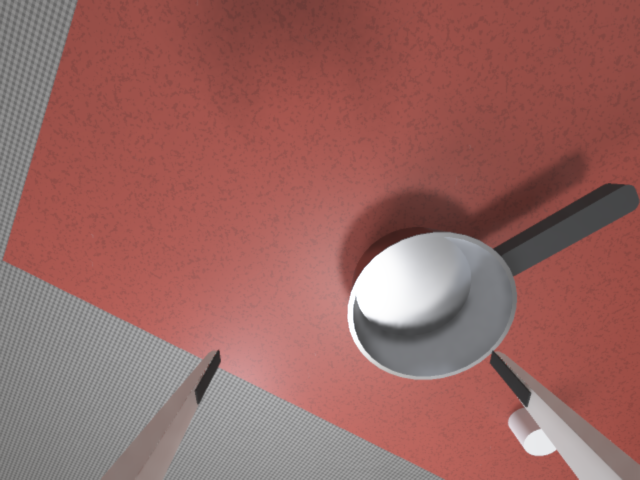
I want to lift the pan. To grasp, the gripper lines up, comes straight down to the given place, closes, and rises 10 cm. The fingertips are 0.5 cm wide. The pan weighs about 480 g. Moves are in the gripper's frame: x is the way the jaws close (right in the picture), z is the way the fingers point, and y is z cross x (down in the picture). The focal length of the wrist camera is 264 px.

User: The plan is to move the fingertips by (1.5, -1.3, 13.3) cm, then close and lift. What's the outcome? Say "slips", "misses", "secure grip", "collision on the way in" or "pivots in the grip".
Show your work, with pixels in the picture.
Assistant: Open fingertips: (298, 228) and (413, 227)
Their height above the table: 3.2 cm
Way in: a finger hits the pan at (421, 235).
Answer: collision on the way in

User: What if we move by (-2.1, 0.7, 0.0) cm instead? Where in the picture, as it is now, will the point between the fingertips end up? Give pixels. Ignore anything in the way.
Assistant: (294, 373)

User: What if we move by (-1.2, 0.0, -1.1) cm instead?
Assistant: (320, 379)
